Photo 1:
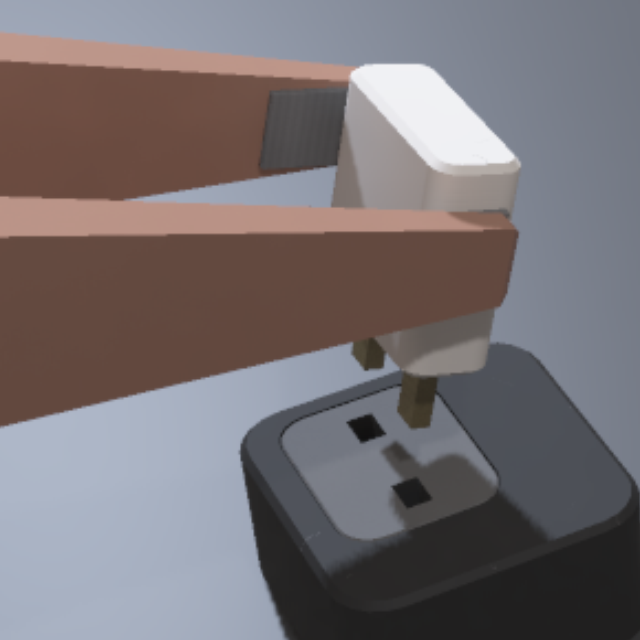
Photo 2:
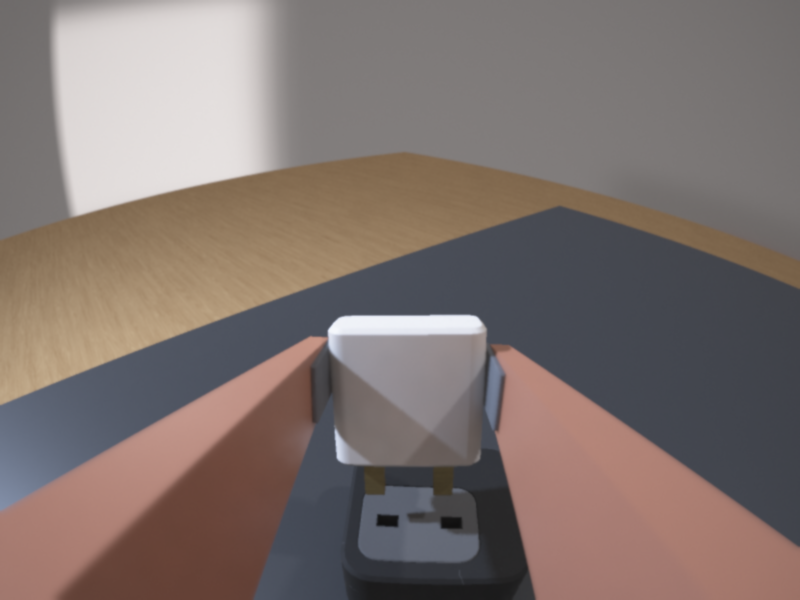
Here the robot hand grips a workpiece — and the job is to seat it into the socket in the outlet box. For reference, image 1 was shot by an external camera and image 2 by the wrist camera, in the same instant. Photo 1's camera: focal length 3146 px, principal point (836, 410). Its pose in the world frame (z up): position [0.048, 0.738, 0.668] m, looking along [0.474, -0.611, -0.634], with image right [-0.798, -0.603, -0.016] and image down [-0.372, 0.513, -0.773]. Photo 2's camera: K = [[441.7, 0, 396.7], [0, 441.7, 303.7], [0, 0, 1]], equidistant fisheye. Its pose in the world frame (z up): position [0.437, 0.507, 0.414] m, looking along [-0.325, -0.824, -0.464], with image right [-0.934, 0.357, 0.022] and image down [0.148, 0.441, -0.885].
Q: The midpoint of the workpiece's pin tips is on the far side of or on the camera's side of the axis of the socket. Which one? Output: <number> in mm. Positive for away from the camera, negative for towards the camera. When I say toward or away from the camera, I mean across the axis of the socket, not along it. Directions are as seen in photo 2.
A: 3.2

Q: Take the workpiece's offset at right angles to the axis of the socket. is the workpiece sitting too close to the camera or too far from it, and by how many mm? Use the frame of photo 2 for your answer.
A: too far from the camera, 3.2 mm

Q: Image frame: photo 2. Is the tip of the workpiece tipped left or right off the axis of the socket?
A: Right

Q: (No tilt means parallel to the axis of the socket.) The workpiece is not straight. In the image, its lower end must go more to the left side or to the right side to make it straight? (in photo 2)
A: left

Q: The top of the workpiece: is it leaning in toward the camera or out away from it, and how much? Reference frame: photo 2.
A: Out away from the camera, 16.4 degrees

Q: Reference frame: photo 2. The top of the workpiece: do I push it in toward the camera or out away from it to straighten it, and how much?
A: In toward the camera, 16.4 degrees
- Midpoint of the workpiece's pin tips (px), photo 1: (389, 391)
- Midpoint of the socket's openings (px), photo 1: (388, 460)
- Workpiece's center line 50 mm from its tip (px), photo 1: (428, 153)
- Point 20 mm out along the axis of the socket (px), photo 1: (377, 377)
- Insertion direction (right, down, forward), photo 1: [0.02, 0.77, 0.63]
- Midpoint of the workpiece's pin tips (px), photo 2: (409, 493)
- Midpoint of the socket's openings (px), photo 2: (419, 522)
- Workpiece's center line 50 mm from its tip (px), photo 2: (407, 349)
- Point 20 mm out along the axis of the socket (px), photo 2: (423, 487)
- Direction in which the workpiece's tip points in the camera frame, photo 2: [0.02, 0.98, 0.19]
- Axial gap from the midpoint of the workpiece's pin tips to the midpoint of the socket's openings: 12.3 mm
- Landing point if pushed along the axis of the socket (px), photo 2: (407, 513)
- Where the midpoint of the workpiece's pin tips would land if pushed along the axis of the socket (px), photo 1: (396, 441)

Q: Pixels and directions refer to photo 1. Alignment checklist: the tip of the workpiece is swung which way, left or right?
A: left

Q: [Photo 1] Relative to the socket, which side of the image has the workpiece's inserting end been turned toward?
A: Left
